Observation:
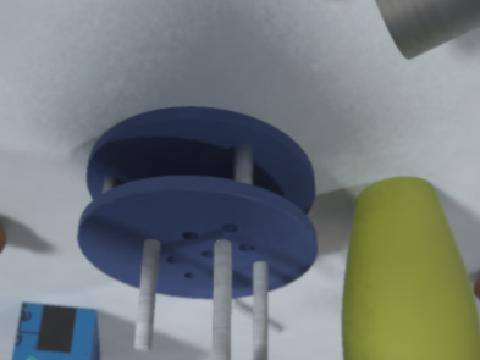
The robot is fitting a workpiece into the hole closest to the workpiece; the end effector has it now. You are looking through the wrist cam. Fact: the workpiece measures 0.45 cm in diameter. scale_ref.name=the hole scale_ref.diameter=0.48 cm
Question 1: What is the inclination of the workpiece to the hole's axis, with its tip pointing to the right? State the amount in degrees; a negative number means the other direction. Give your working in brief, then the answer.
Tip at [223, 242]
30 mm back along its center line: [221, 346]
If it were straight, that would be at [219, 350]
The difference has a component of 2.1 px to the right
At about 4.1 px/mm, that's 2.1 / 4.1 = 0.5 mm
Its tail end leans asin(0.5 / 30) = 1° that way, so its tip points to the left
So: -1
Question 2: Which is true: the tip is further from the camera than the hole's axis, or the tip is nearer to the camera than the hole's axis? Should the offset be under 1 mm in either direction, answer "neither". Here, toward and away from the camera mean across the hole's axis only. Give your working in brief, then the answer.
Tip at [223, 242], hole at [229, 228]
Gap along the axis ≈ 3.4 mm
Pushed straight in, it lands at [223, 231]
Its miss has a component of 3.1 px further from the camera
Scale that way ≈ 1.86 px/mm
Offset = 3.1 / 1.86 = 1.7 mm
So: Further
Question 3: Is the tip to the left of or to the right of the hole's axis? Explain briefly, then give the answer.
Tip at [223, 242], hole at [229, 228]
Gap along the axis ≈ 3.4 mm
Pushed straight in, it lands at [223, 231]
Its miss has a component of 6.4 px to the left
Scale that way ≈ 3.73 px/mm
Offset = 6.4 / 3.73 = 1.7 mm
So: Left
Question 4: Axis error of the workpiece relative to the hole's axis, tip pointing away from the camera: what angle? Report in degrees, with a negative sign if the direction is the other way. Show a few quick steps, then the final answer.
Tip at [223, 242]
30 mm back along its center line: [221, 346]
If it were straight, that would be at [219, 350]
The difference has a component of 3.7 px nearer to the camera
At about 1.11 px/mm, that's 3.7 / 1.11 = 3.3 mm
Its tail end leans asin(3.3 / 30) = 6° that way, so its tip points further from the camera
So: 6
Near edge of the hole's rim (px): [230, 223]
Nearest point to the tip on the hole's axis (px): [229, 239]
